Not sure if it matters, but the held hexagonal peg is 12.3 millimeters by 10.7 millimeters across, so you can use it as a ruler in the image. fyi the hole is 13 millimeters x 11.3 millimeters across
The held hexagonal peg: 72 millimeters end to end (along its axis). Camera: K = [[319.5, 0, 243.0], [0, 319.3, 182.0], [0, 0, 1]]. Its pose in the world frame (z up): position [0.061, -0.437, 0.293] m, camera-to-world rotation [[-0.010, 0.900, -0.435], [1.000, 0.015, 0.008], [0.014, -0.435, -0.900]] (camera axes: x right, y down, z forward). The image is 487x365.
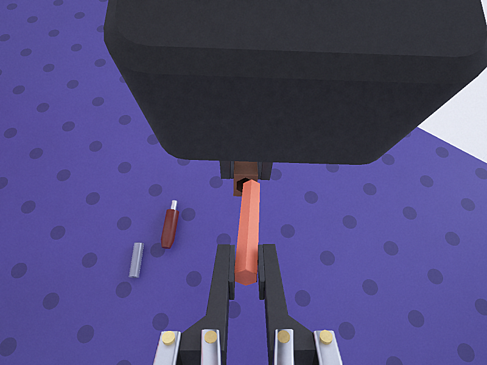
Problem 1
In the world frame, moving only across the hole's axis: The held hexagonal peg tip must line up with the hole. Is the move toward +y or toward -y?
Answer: -y
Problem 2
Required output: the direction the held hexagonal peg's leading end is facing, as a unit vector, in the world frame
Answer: [-0.88, 0.06, -0.48]
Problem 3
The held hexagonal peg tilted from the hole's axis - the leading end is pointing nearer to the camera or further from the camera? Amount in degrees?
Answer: 2° nearer
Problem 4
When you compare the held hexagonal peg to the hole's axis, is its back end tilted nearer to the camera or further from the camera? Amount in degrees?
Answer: 2° further
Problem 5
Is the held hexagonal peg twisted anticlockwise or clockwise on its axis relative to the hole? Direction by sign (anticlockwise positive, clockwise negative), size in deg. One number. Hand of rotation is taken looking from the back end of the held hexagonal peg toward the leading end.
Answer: 3
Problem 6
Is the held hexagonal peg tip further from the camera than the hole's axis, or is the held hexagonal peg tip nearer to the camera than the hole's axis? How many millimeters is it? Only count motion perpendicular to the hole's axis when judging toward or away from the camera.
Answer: 1 mm nearer
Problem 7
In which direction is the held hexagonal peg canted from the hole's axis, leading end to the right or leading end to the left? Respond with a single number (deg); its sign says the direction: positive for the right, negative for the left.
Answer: 3
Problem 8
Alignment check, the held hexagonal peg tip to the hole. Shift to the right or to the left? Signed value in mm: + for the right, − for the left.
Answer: -4
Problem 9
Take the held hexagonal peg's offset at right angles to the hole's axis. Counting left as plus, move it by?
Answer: 4 mm
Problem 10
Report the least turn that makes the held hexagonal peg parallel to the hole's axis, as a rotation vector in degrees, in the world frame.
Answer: [-2, -2, 3]
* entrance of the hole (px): [245, 186]
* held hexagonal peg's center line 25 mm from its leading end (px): [250, 212]
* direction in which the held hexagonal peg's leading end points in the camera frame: [0.06, -0.58, 0.81]
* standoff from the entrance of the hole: 2 mm
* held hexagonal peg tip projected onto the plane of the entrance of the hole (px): [251, 184]
